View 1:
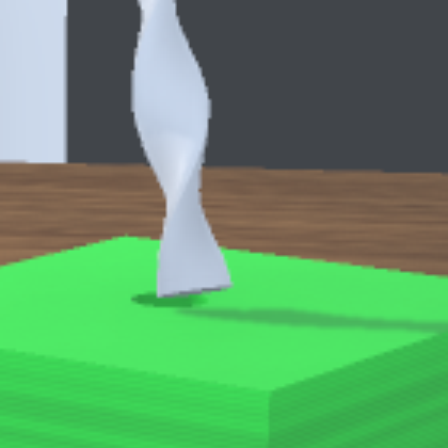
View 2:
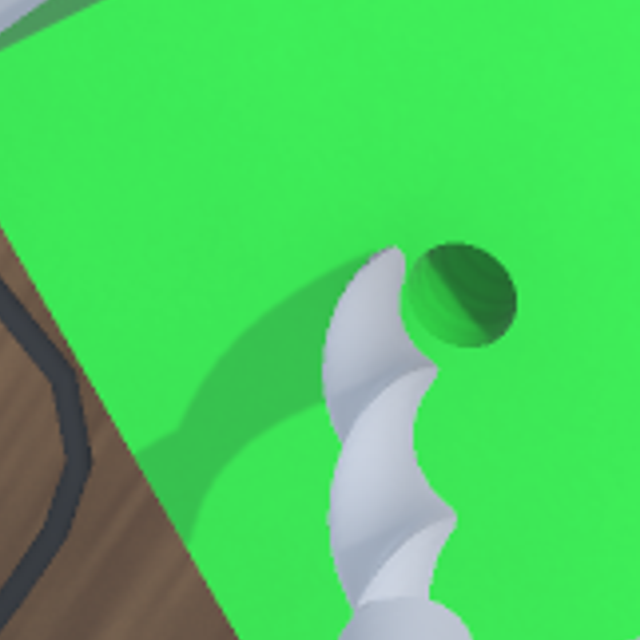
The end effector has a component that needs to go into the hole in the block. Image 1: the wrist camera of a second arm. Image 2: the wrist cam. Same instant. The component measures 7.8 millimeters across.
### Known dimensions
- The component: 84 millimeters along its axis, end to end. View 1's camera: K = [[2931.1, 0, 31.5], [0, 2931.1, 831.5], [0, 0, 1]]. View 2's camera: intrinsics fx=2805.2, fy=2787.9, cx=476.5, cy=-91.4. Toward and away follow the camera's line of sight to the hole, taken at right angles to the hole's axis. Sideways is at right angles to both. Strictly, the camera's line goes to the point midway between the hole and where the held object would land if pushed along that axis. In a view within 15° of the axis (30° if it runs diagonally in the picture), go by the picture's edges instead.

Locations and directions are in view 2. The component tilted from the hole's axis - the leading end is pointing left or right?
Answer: Left
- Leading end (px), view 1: (195, 292)
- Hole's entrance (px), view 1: (170, 299)
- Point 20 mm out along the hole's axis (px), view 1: (174, 103)
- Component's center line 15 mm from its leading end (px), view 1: (176, 145)
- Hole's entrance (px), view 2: (462, 295)
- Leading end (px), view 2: (373, 292)
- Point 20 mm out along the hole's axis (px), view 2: (371, 420)
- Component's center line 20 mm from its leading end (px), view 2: (385, 426)
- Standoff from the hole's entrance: 1.9 mm
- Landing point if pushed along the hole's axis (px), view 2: (382, 281)
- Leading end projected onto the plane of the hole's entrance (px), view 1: (194, 310)
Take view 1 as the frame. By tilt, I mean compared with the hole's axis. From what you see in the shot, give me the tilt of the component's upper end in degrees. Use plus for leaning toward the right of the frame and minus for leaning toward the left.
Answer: -9°
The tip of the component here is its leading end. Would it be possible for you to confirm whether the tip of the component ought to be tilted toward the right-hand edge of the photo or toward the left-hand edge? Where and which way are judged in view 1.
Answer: It ought to be tilted toward the left-hand edge.
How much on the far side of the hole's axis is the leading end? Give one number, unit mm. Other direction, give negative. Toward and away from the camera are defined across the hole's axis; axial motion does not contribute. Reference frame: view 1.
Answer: -5.4
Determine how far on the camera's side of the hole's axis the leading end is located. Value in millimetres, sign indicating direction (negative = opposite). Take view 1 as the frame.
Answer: 5.4
